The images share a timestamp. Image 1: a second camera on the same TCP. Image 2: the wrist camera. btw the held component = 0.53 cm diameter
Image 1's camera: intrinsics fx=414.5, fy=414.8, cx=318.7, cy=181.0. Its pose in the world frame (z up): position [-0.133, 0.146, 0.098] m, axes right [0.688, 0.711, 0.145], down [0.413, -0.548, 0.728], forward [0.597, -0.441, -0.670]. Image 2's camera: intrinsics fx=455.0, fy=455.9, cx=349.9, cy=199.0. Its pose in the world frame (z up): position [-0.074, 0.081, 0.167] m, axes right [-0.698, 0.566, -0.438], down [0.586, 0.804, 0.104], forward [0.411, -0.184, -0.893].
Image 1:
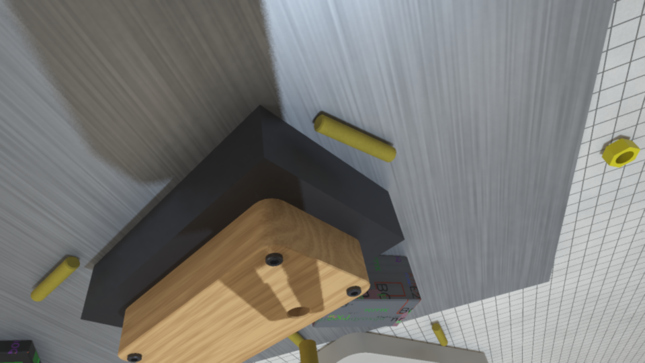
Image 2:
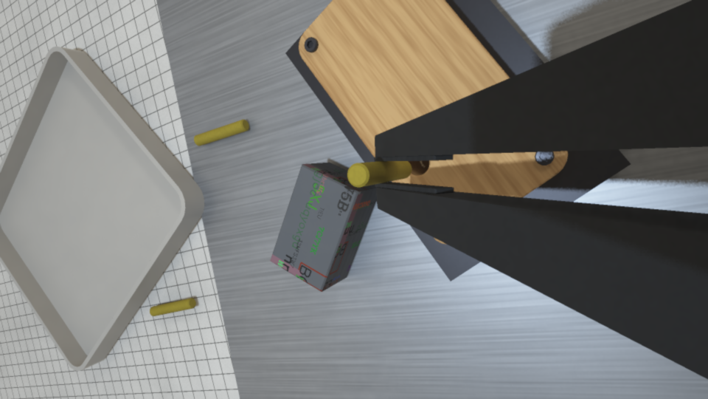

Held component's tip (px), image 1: (307, 342)
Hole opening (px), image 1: (299, 312)
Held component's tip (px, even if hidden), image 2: (403, 169)
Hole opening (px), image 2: (417, 163)
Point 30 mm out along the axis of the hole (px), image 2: (377, 167)
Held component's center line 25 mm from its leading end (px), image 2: (366, 174)
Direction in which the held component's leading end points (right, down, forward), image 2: [0.44, -0.10, 0.89]
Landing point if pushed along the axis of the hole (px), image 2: (413, 167)
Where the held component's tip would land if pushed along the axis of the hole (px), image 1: (303, 313)
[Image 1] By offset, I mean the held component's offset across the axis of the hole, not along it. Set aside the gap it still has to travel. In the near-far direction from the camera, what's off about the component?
It's too far from the camera.
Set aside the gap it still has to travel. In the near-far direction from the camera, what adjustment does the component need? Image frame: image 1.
Move it nearer the camera.
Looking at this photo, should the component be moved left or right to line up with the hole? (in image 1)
It should be moved left.
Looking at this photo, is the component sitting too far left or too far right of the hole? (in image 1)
It's sitting too far right.
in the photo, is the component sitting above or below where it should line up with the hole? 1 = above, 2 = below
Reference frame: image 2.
2
